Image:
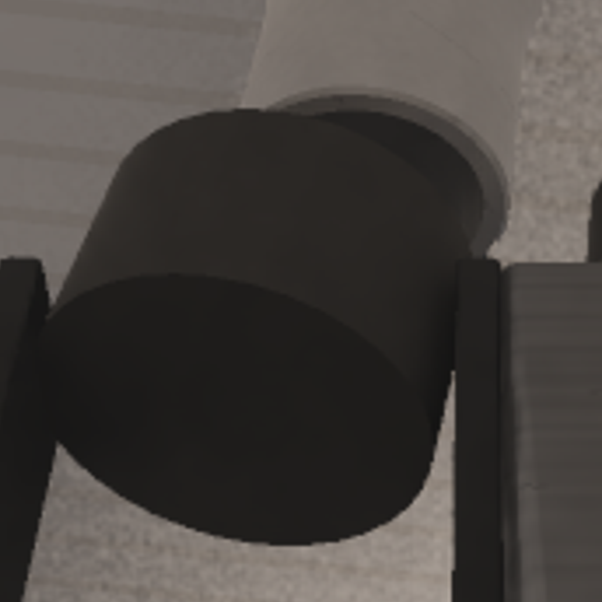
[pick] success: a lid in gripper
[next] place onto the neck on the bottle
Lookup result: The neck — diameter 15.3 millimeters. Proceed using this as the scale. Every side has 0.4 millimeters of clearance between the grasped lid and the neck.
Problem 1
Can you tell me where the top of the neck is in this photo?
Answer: (365, 198)
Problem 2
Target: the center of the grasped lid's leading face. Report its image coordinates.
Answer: (290, 246)
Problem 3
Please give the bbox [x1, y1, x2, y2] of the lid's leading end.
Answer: [109, 105, 474, 372]
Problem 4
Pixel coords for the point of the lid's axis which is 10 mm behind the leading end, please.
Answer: (237, 397)
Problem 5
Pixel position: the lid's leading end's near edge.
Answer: (314, 113)
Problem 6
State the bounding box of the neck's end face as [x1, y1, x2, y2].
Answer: [222, 90, 510, 297]
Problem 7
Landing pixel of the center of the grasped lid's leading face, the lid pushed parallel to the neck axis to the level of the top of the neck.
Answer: (299, 202)
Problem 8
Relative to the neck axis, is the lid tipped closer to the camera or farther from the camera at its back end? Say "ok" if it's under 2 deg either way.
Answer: ok
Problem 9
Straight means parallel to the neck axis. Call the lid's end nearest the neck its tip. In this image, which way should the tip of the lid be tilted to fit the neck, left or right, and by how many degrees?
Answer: Left, 5 degrees
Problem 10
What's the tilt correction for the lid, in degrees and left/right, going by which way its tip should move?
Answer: 5° left
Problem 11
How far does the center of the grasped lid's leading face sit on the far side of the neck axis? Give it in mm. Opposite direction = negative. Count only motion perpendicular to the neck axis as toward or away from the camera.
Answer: 1.2
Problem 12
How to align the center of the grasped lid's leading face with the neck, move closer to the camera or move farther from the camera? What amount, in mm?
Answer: Closer, 1.2 mm
